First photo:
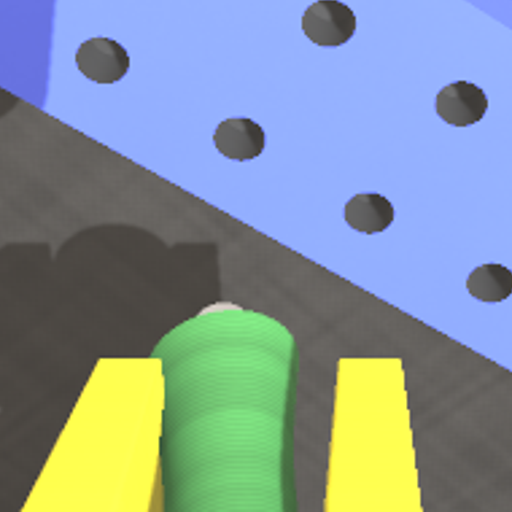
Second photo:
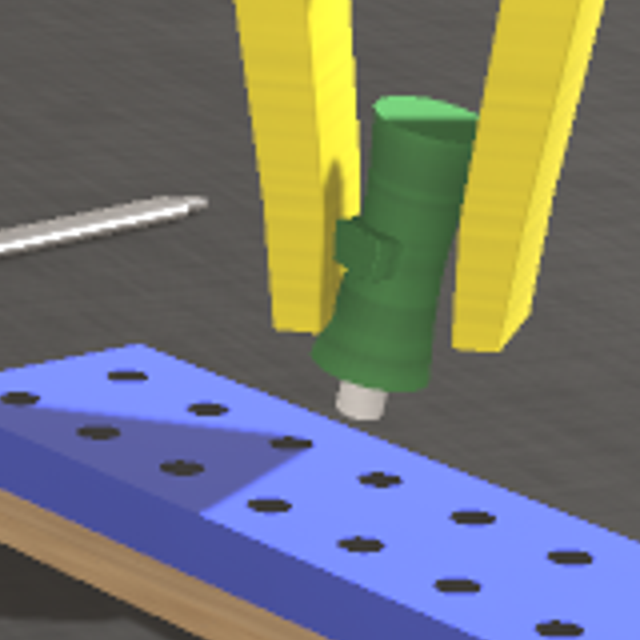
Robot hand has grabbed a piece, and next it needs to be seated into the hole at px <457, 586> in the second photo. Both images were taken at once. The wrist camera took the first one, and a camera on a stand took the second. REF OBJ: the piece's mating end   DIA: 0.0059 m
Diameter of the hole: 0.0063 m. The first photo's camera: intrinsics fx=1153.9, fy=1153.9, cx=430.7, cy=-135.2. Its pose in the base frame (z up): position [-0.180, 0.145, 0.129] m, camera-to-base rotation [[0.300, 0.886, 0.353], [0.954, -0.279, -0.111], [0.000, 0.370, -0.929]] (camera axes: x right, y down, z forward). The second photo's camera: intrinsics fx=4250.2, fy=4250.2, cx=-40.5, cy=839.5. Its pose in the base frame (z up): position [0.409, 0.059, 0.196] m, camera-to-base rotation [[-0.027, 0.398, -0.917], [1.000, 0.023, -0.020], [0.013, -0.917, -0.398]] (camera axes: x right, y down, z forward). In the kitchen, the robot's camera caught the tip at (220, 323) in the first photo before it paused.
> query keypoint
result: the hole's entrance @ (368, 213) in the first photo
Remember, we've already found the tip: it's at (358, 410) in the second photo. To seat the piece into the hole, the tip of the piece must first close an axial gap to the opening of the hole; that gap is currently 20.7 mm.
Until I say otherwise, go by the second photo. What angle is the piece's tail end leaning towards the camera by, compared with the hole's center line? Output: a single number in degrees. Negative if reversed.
4

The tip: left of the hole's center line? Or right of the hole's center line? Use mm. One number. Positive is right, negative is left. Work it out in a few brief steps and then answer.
Tip at (358, 410), hole at (457, 586)
Gap along the axis ≈ 20.7 mm
Pushed straight in, it lands at (350, 566)
Its miss has a component of 108.4 px left
Scale that way ≈ 7.96 px/mm
Offset = 108.4 / 7.96 = 13.6 mm
=> -13.6

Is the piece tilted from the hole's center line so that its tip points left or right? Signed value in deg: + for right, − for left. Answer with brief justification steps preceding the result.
Tip at (358, 410)
30 mm back along its center line: (417, 187)
If it were straight, that would be at (370, 176)
The difference has a component of 47.8 px right
At about 8.23 px/mm, that's 47.8 / 8.23 = 5.8 mm
Its tail end leans asin(5.8 / 30) = 11° that way, so its tip points left
=> -11

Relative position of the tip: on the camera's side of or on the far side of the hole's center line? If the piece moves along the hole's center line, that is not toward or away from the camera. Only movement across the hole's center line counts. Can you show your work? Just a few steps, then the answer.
The second photo: tip at (358, 410), hole at (457, 586)
The first photo: tip at (220, 323), hole at (368, 213)
Let g be the gap along the axis, d the offset away from the second photo's camera, and s the offset to the right in the second photo
s ≈ -13.6 mm
In the second photo it looks 21.2 mm out along the axis: 0.94 g + 0.34 d = 21.2
In the first photo it looks 12.1 mm out along the axis: 0.62 g - 0.75 d - 0.23 s = 12.1
Solving: g = 20.7 mm, d = 5.1 mm
=> Far side

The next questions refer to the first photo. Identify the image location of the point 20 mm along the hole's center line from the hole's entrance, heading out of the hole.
(359, 335)

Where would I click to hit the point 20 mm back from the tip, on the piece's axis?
(229, 490)

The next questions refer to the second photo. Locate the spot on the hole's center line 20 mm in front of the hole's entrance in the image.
(467, 434)

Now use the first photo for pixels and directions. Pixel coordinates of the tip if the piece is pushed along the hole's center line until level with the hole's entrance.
(249, 198)

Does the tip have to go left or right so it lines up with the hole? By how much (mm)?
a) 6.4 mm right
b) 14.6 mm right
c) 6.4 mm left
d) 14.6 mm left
b

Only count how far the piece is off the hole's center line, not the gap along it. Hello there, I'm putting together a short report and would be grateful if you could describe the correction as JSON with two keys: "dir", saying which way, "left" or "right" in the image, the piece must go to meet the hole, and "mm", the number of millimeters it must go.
{"dir": "right", "mm": 14.6}
